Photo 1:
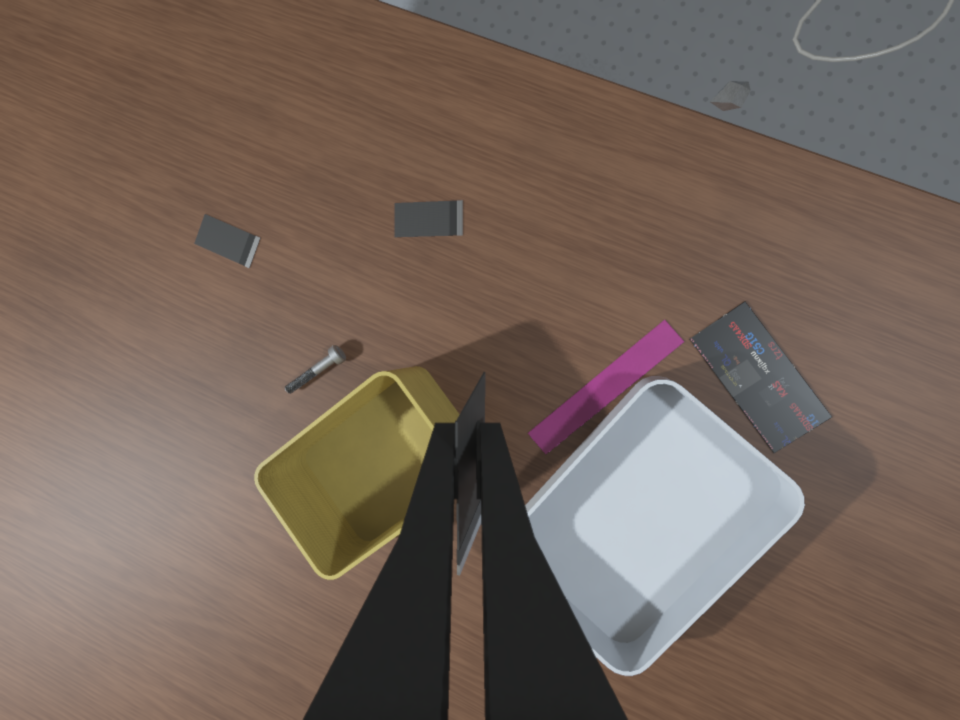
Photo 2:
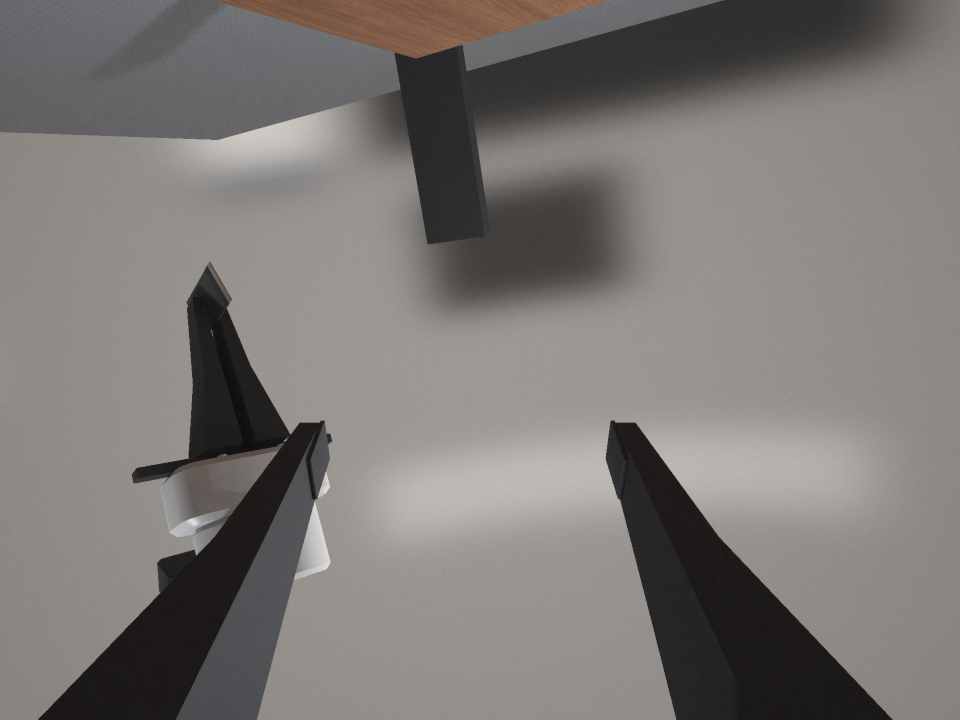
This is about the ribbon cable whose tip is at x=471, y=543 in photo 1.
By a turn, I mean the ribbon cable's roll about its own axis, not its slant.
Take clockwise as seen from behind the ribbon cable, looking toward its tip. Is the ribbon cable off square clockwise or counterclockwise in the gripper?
Clockwise

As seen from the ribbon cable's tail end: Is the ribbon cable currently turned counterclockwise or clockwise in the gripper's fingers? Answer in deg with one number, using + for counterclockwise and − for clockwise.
-17

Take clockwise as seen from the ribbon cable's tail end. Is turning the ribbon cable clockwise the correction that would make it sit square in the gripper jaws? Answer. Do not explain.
No

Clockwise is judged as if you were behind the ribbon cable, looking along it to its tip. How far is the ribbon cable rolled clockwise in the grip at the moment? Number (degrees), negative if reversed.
17
